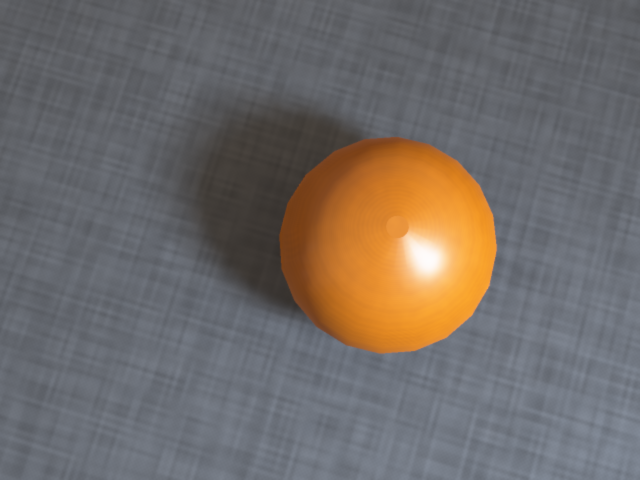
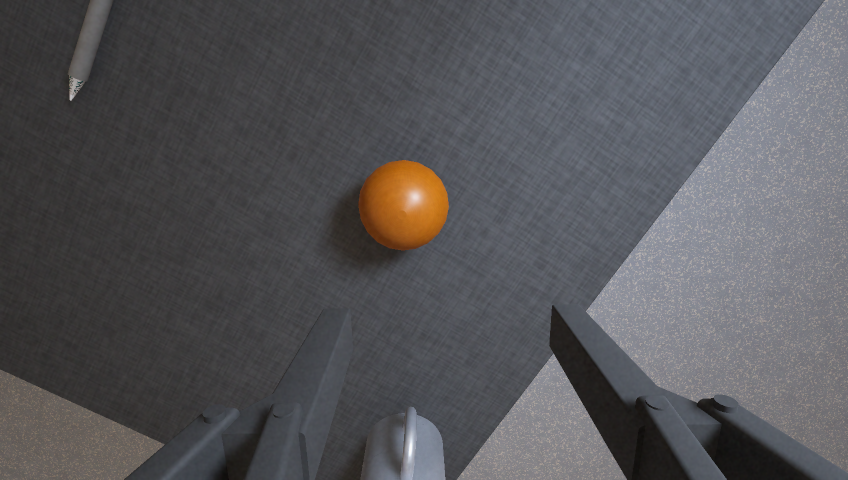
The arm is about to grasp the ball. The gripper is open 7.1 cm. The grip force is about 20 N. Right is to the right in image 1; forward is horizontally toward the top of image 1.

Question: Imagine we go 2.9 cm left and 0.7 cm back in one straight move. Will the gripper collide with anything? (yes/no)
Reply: no
